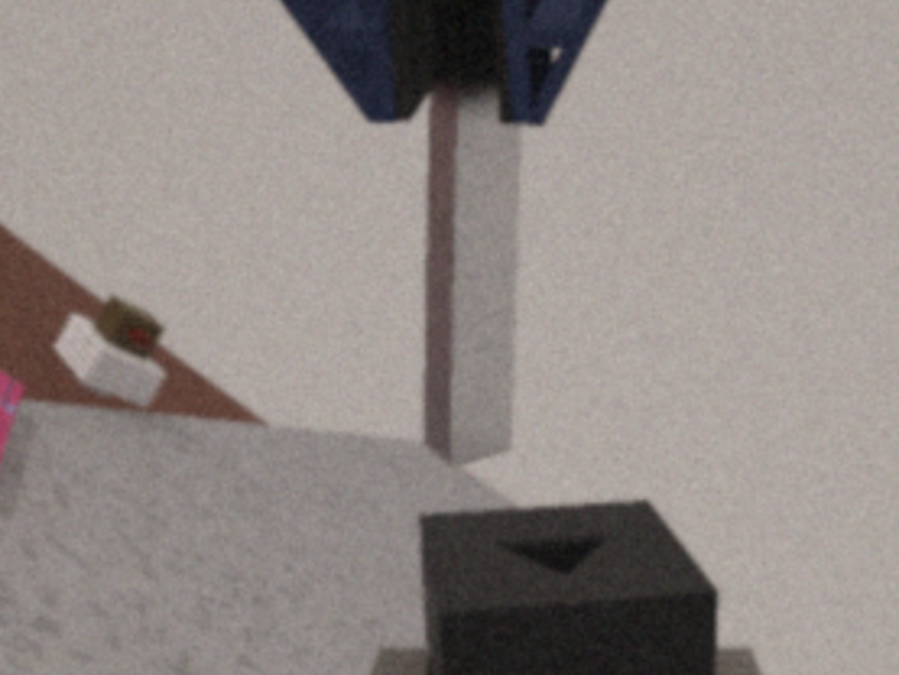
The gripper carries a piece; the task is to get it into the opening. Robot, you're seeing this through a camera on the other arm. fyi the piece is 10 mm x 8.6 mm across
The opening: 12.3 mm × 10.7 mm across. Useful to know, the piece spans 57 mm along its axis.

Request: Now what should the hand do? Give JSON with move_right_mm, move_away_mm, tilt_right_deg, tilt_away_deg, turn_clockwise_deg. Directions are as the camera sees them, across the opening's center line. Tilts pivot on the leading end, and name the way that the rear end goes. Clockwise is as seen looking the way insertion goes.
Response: {"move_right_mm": 9.9, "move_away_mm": -2.6, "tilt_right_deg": -3, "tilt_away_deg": -1, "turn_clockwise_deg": -17}
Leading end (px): (462, 454)
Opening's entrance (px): (555, 549)
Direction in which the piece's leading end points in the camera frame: [-0.04, 0.96, 0.28]
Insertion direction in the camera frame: [0.01, 0.96, 0.30]

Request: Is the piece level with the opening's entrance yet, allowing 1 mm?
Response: No
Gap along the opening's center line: 10.3 mm
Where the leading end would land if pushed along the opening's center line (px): (465, 544)
